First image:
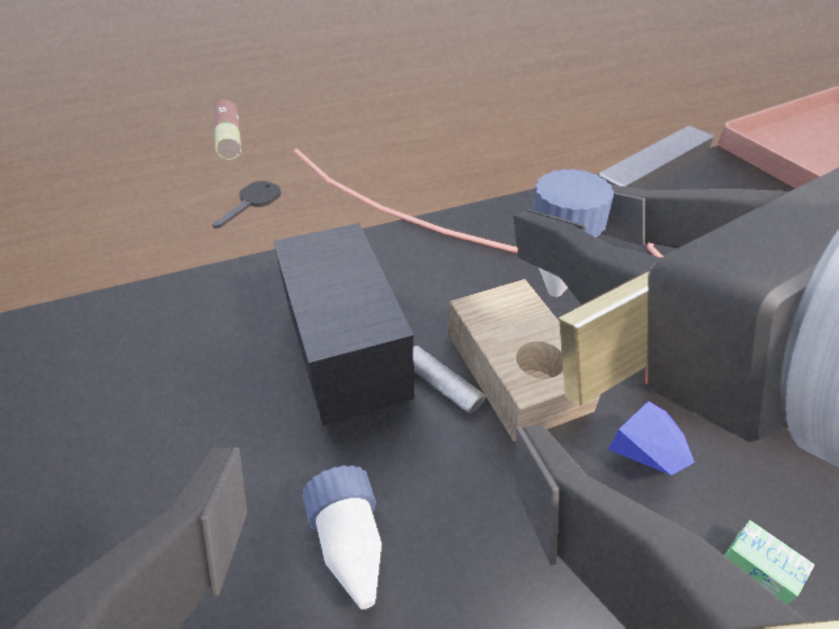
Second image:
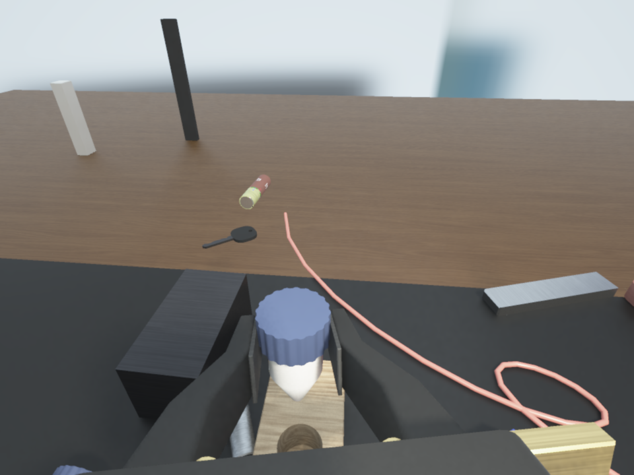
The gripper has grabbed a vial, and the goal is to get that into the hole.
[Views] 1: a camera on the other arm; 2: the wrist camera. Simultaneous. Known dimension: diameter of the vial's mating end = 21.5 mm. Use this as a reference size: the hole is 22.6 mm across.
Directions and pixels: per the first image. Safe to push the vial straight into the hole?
Yes. It's lined up and straight, so guide it straight in.
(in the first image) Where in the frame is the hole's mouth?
(540, 359)
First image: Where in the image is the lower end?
(555, 292)
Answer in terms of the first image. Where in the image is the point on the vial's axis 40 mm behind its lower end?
(570, 209)
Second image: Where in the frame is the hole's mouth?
(299, 446)
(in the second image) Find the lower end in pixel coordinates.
(297, 395)
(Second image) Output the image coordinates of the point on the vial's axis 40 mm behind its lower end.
(293, 328)
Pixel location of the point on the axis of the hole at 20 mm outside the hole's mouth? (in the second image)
(298, 424)
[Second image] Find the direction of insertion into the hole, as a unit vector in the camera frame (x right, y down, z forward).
[0.00, 0.84, 0.55]
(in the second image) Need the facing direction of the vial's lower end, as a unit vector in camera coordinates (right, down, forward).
[0.00, 0.85, 0.52]
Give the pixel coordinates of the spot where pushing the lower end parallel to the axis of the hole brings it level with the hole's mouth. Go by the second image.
(300, 445)
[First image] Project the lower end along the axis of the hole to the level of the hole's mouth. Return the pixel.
(540, 358)
